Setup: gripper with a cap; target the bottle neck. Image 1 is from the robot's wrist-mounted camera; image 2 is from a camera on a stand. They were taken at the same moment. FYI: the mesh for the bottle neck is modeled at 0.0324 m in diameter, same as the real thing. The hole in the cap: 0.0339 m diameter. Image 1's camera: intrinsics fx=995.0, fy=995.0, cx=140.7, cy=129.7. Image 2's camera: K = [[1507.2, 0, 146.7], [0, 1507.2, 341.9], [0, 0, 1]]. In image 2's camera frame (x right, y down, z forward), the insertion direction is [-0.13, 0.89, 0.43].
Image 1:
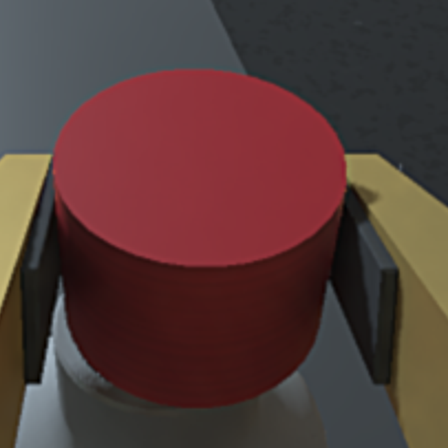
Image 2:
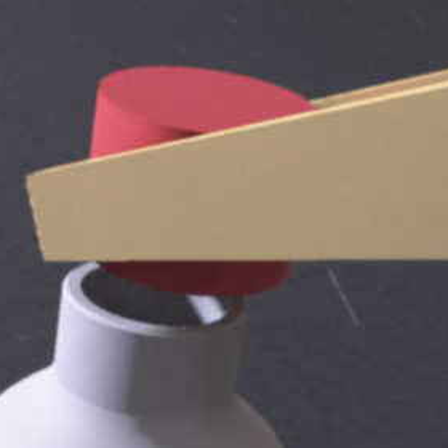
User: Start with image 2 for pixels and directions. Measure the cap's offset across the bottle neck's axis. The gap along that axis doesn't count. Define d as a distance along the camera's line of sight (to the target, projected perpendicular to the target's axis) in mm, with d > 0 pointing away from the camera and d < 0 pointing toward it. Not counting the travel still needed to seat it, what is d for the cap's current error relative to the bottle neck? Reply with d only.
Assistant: 2.5

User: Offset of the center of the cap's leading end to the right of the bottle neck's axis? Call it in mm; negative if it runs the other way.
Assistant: 4.2

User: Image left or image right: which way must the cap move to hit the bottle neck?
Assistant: Image left

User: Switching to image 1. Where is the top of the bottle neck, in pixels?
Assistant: (160, 320)

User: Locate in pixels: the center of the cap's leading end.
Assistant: (192, 299)

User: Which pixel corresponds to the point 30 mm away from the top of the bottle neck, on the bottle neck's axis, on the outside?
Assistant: (163, 174)

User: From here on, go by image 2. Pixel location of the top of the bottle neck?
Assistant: (155, 292)

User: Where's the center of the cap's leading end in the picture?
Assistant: (186, 252)

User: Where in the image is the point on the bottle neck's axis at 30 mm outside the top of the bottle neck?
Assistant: (179, 128)

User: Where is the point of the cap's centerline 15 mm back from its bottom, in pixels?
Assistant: (198, 171)

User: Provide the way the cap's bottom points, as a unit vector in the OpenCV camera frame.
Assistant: [-0.13, 0.89, 0.43]

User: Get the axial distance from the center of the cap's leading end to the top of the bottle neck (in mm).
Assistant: 7.2 mm

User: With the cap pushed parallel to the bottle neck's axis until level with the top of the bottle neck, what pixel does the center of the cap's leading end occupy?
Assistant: (180, 290)

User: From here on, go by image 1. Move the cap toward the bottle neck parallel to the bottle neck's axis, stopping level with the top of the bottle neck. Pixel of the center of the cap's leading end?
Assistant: (190, 331)

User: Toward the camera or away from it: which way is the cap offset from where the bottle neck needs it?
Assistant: Toward

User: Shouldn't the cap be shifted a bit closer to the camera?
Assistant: No
